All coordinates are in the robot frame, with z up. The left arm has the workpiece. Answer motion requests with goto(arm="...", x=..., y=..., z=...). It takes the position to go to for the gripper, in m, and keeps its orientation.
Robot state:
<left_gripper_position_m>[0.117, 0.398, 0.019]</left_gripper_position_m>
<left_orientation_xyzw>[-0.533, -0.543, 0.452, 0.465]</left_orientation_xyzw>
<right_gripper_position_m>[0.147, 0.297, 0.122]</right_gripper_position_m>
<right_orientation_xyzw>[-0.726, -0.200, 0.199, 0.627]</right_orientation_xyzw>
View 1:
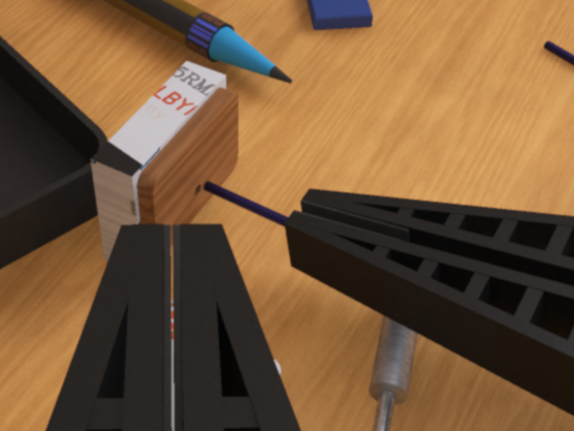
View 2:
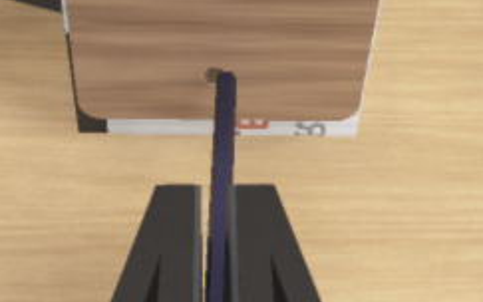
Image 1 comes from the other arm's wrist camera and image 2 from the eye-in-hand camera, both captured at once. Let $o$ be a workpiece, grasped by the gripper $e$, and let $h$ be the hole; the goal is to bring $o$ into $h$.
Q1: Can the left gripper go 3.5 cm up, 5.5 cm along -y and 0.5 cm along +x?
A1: goto(arm="left", x=0.122, y=0.343, z=0.054)
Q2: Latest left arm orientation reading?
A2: [-0.533, -0.543, 0.452, 0.465]
